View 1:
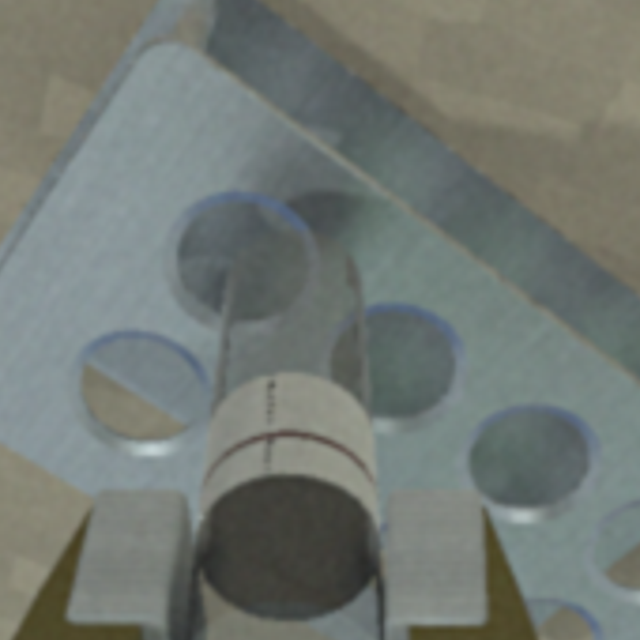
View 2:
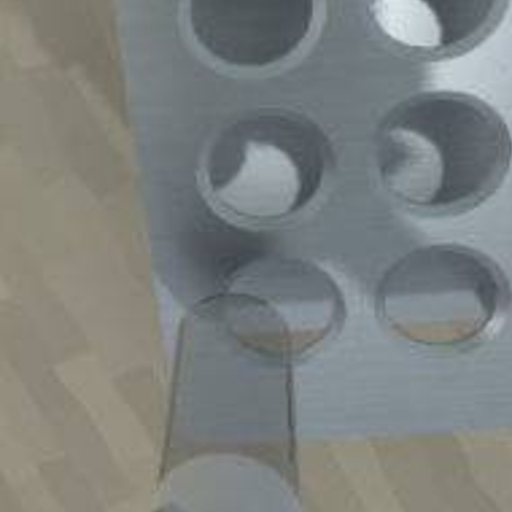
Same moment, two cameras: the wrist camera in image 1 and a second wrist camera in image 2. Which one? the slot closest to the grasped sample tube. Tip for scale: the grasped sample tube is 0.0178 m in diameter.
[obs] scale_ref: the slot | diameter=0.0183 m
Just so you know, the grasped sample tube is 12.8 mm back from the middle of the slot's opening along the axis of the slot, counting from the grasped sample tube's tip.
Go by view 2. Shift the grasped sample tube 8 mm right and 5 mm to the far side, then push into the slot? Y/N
No. Swing the grasped sample tube's tail end 3° right, pivoting on its leading end. Then make that move, and slide it straight in.
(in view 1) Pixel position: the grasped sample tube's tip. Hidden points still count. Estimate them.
(294, 290)
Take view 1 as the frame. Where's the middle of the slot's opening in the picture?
(241, 266)
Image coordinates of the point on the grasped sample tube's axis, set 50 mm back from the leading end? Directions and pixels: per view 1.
(288, 518)
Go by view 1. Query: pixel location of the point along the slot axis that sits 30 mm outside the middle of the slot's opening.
(217, 381)
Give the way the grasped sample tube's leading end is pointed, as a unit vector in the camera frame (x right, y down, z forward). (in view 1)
[0.01, -0.61, 0.79]
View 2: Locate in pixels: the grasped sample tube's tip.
(234, 339)
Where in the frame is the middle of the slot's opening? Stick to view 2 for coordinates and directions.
(279, 313)
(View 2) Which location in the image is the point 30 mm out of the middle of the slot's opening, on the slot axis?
(295, 436)
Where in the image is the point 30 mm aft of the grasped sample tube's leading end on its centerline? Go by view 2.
(228, 474)
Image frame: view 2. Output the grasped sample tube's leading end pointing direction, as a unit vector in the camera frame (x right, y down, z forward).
[0.14, -0.34, 0.93]
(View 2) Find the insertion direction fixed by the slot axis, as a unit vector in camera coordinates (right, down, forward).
[0.08, -0.36, 0.93]
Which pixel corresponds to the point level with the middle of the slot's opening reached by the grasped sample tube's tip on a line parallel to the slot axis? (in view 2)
(231, 293)
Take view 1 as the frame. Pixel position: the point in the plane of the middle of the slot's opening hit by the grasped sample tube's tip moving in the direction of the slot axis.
(300, 245)
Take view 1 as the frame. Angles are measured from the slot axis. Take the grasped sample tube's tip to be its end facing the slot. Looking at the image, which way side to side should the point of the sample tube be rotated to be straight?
Right
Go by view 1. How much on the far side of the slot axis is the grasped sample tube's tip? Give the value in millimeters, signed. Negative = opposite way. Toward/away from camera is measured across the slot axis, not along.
-5
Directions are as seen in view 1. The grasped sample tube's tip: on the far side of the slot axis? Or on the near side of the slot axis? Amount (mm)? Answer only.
Near side, 5 mm
